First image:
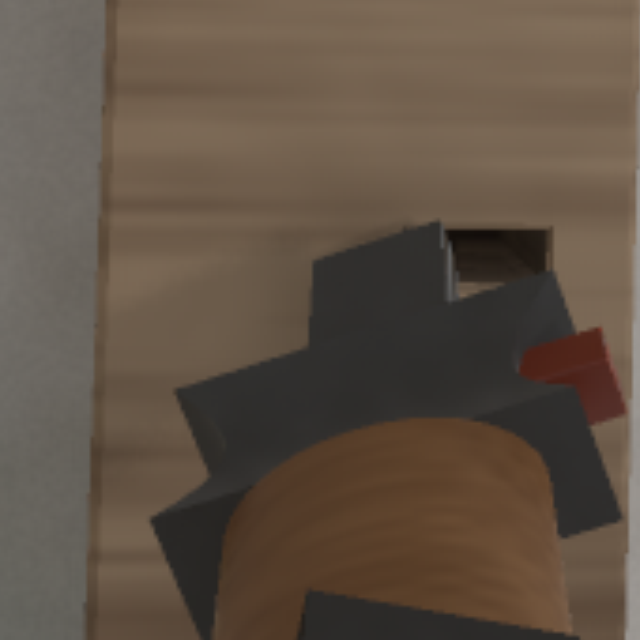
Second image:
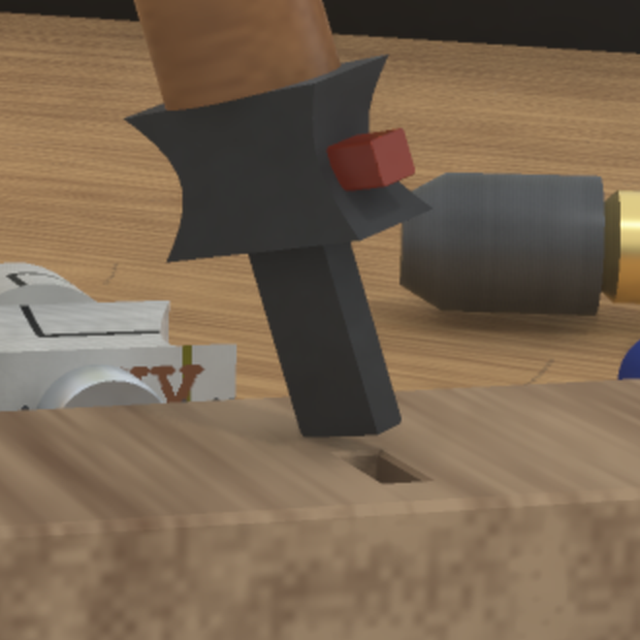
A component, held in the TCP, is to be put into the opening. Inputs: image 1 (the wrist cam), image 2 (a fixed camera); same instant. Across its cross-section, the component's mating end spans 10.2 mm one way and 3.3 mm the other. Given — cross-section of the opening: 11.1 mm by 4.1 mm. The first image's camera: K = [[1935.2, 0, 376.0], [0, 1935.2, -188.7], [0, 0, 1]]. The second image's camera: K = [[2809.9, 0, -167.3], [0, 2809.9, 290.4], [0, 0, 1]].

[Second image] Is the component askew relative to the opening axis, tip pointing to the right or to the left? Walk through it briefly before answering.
Tip at (351, 430)
30 mm back along its center line: (261, 120)
If it were straight, that would be at (363, 107)
The difference has a component of 101.7 px to the left
At about 11.17 px/mm, that's 101.7 / 11.17 = 9.1 mm
Its tail end leans asin(9.1 / 30) = 18° that way, so its tip points to the right
Answer: right
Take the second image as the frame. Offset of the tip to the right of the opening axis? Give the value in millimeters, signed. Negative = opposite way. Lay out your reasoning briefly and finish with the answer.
Tip at (351, 430), opening at (381, 466)
Gap along the axis ≈ 1.5 mm
Pushed straight in, it lands at (351, 446)
Its miss has a component of 30.8 px to the left
Scale that way ≈ 11.16 px/mm
Offset = 30.8 / 11.16 = 2.8 mm
Answer: -2.8
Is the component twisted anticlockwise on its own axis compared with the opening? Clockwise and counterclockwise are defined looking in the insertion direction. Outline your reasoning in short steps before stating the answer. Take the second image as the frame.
Across its tip, its midline runs from (340, 436) to (363, 425)
Matched to the opening, that would run from (336, 436) to (367, 425)
So it's rolled about 22° anticlockwise
Answer: yes
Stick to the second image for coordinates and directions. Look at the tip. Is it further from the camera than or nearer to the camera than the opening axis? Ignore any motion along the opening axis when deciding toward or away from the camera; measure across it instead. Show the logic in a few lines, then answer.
The second image: tip at (351, 430), opening at (381, 466)
The first image: tip at (384, 257), opening at (477, 257)
Let g be the gap along the axis, d the offset away from the second image's camera, and s the offset to the right in the second image
s ≈ -2.8 mm
In the second image it looks 3.1 mm out along the axis: 0.97 g + 0.24 d = 3.1
In the first image it looks -4.9 mm out along the axis: 0.27 g - 0.9 d - 0.35 s = -4.9
Solving: g = 1.5 mm, d = 7.0 mm
Answer: further
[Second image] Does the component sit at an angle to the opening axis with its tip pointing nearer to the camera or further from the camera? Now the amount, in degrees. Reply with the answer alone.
0°
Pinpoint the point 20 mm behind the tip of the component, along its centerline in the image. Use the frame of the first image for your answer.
(385, 399)
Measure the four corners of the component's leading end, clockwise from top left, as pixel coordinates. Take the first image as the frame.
(317, 259), (438, 219), (451, 255), (330, 294)
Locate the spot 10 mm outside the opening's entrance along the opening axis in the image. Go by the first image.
(503, 284)
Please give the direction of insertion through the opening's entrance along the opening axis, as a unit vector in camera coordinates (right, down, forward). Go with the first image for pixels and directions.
[-0.14, 0.03, 0.99]
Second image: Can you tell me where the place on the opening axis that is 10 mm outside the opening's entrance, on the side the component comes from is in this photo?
(385, 357)
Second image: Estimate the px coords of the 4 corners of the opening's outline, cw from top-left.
(335, 452), (378, 450), (428, 480), (384, 482)
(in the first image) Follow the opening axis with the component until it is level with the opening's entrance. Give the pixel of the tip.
(381, 253)
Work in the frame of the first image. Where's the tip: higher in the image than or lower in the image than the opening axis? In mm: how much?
0.5 mm higher
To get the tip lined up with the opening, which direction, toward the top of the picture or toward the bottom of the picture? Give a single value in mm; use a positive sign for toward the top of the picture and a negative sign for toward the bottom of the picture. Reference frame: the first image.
-0.5
